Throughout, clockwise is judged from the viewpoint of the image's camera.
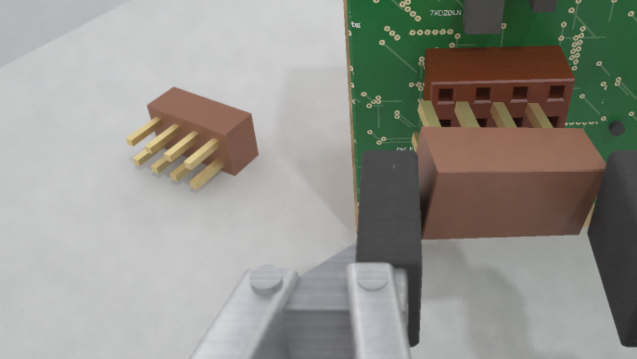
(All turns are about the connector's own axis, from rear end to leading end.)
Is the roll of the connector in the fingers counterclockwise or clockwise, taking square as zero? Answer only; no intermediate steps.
Clockwise
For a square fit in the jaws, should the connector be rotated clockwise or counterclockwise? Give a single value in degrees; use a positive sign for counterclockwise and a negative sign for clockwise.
8
